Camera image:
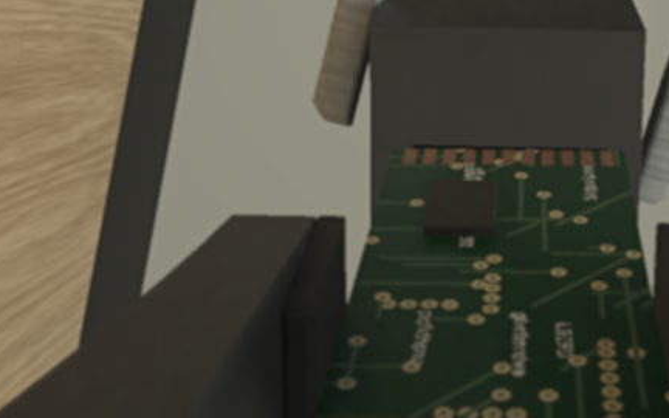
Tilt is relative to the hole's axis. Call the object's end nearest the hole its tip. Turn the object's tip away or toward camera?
away

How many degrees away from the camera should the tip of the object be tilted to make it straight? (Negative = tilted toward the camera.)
2°

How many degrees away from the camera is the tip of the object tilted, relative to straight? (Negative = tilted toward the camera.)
-2°

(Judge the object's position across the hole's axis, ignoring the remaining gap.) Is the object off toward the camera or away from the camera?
toward the camera
